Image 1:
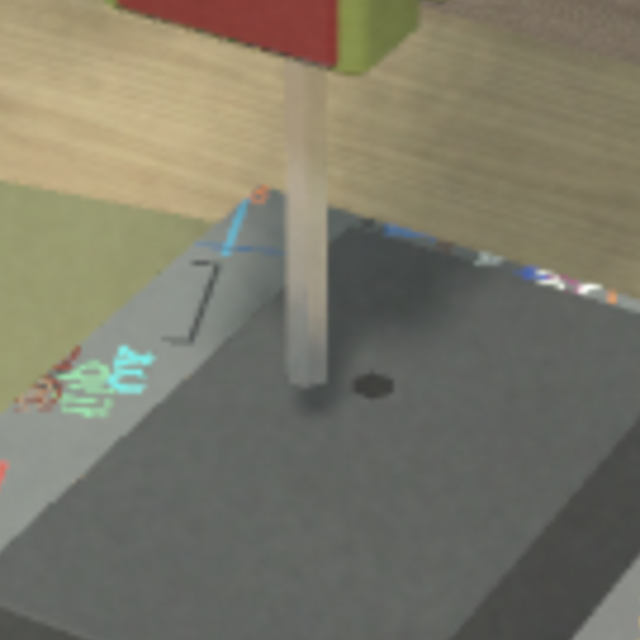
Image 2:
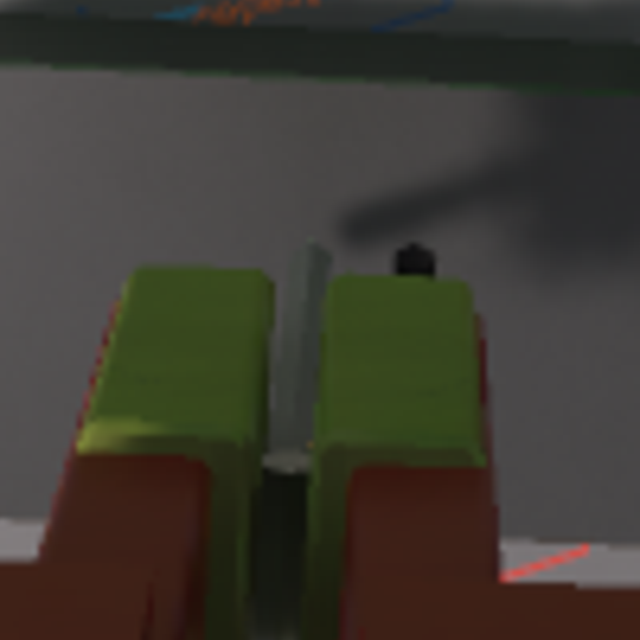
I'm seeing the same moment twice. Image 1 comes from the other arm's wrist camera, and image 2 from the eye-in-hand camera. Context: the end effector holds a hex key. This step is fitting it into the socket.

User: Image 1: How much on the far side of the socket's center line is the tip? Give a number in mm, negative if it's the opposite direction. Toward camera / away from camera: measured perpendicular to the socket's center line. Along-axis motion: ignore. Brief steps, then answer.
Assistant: Image 1: tip at (307, 377), socket at (373, 386)
Image 2: tip at (310, 264), socket at (414, 267)
Let g be the gap along the axis, d the offset away from image 1's camera, and s the offset to the right in image 1
s ≈ -5.0 mm
In image 1 it looks 0.6 mm out along the axis: 0.82 g + 0.57 d + 0.01 s = 0.6
In image 2 it looks -7.5 mm across the axis (right is positive): 0.9 d + 0.44 s = -7.5
Solving: g = 4.9 mm, d = -5.9 mm
Answer: -5.9

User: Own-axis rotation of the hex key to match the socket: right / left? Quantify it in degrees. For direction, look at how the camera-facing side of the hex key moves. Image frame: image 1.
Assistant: Hard to tell from this view: somewhere between 11° left and 21° right. I'd look again from closer, or from another side.

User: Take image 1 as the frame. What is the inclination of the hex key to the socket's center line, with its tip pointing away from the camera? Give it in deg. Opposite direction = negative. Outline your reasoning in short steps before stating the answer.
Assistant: Tip at (307, 377)
20 mm back along its center line: (306, 150)
If it were straight, that would be at (306, 150)
The difference has a component of 0.0 px closer to the camera
At about 7.11 px/mm, that's 0.0 / 7.11 = 0.0 mm
Its back end leans asin(0.0 / 20) = 0° that way
Answer: 0

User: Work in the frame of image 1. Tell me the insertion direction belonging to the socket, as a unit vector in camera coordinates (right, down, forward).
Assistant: [-0.01, 0.82, 0.57]

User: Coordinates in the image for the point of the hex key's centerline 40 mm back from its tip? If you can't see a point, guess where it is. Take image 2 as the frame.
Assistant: (287, 485)

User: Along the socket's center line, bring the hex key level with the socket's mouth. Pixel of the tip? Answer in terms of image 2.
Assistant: (313, 242)

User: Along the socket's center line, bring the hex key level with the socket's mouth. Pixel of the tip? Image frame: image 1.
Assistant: (308, 430)

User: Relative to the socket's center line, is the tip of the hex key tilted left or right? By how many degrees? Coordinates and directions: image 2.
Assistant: 0°
